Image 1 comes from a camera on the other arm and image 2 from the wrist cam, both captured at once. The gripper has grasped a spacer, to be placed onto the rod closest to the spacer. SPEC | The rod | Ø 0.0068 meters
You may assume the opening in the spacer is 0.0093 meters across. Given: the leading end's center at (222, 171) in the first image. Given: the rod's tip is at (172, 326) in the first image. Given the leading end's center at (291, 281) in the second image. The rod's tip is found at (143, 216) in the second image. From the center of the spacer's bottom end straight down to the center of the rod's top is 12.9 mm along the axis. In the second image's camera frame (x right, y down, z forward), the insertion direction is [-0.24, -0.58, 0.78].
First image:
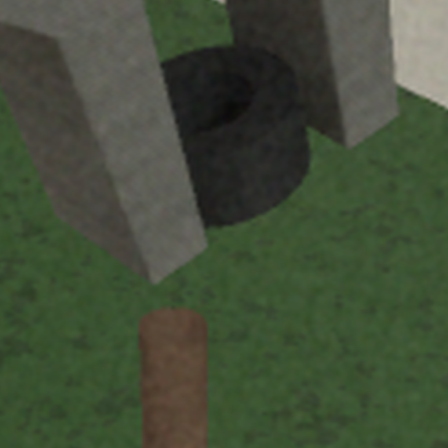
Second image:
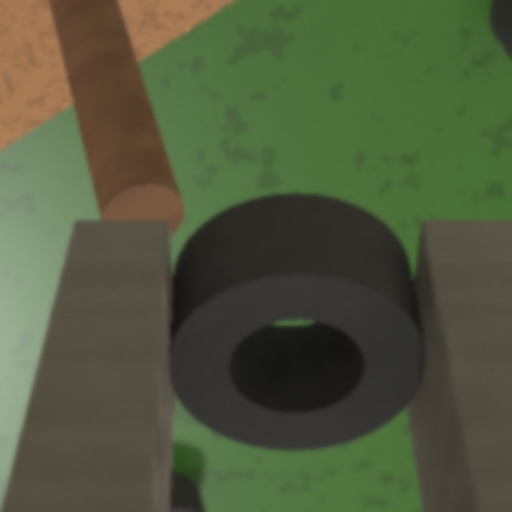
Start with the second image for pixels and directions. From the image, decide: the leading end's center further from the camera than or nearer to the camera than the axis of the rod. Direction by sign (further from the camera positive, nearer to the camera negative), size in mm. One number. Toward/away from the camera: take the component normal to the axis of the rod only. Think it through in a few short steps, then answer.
The second image: leading end at (291, 281), rod at (143, 216)
The first image: leading end at (222, 171), rod at (172, 326)
Let g be the gap along the axis, d the offset away from the second image's camera, and s the offset to the right in the second image
s ≈ 9.3 mm
In the second image it looks 7.6 mm out along the axis: 0.68 g + 0.73 d - 0.05 s = 7.6
In the first image it looks 15.0 mm out along the axis: 0.82 g - 0.37 d + 0.43 s = 15.0
Solving: g = 13.0 mm, d = -1.0 mm
Answer: -1.0
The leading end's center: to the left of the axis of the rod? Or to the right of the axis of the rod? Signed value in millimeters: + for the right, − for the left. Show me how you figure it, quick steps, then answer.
Leading end at (291, 281), rod at (143, 216)
Gap along the axis ≈ 12.9 mm
Pushed straight on, it lands at (248, 171)
Its miss has a component of 113.6 px to the right
Scale that way ≈ 12.27 px/mm
Offset = 113.6 / 12.27 = 9.3 mm
Answer: 9.3
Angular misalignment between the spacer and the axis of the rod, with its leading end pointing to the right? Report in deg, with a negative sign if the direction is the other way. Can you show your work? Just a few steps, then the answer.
Leading end at (291, 281)
10 mm back along its center line: (297, 386)
If it were straight, that would be at (332, 385)
The difference has a component of 33.6 px to the left
At about 14.88 px/mm, that's 33.6 / 14.88 = 2.3 mm
Its rear end leans asin(2.3 / 10) = 13° that way, so its leading end points to the right
Answer: 13
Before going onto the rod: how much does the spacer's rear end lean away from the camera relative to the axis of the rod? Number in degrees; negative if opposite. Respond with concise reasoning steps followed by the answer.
If it were straight, the spacer would be seen about 48° from end-on
It's seen about 44° from end-on
Its rear end leans 48 - 44 = 4° nearer to the camera, so its leading end points further from the camera
Answer: -4
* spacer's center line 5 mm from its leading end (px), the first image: (212, 129)
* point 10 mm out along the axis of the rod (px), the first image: (171, 240)
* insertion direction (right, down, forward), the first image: [0.02, 0.75, 0.66]
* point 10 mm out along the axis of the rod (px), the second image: (167, 303)
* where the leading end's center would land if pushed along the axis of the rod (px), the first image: (222, 282)
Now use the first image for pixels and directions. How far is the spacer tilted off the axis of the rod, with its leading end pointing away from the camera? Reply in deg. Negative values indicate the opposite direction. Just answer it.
8
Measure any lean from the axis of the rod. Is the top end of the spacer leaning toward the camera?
Yes
